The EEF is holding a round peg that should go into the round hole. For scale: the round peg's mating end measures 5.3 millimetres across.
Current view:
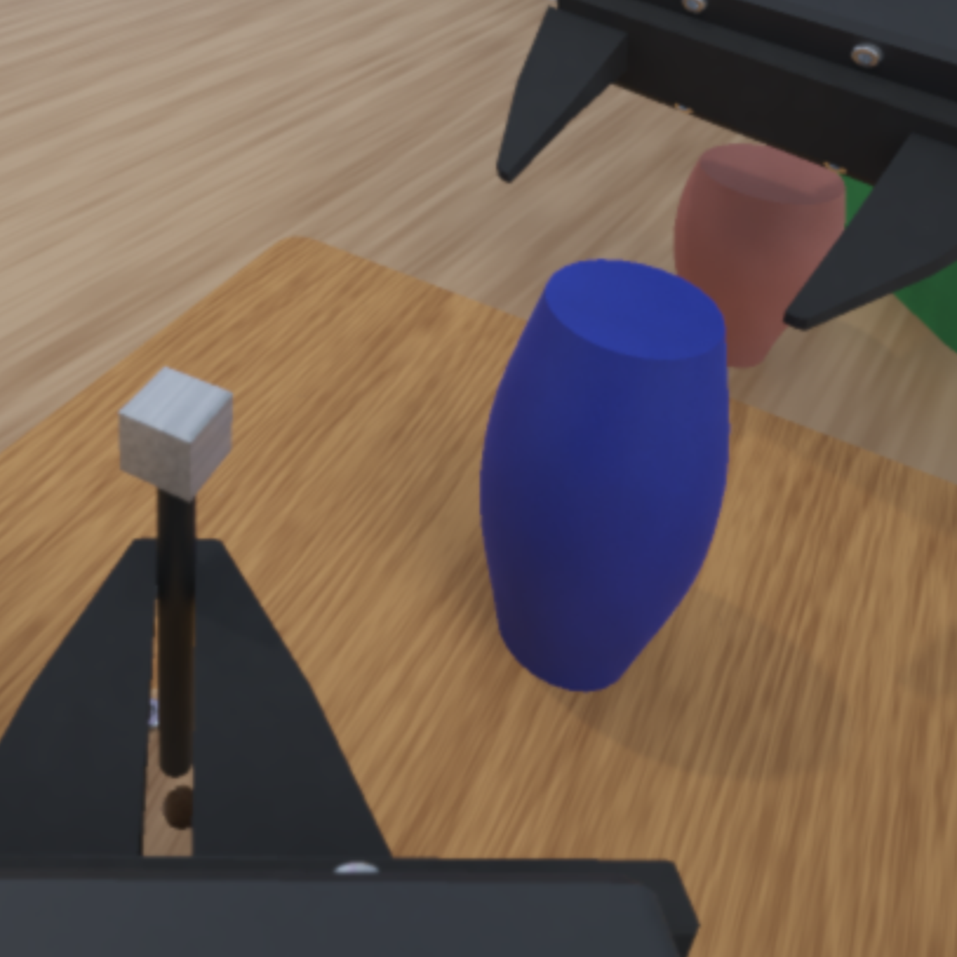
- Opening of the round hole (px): (182, 807)
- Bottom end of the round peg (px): (175, 761)
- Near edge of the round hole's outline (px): (184, 829)
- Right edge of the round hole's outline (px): (202, 804)
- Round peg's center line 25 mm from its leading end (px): (175, 648)

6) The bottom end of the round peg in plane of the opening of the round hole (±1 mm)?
No
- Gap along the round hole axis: 10.2 mm
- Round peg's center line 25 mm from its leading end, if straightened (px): (168, 656)
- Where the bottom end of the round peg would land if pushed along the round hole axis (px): (178, 799)
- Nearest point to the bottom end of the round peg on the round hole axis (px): (180, 768)

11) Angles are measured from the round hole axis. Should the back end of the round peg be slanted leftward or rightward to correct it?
It should be slanted leftward.

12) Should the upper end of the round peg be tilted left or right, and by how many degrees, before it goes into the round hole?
Left, 3 degrees

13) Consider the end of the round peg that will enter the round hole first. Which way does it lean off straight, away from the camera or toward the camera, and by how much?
Toward the camera, 3°

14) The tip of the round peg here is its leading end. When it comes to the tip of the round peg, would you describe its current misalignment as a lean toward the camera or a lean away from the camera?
Toward

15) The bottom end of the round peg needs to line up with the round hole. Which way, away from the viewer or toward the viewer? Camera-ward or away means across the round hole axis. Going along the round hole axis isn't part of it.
Toward
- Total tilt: 4°
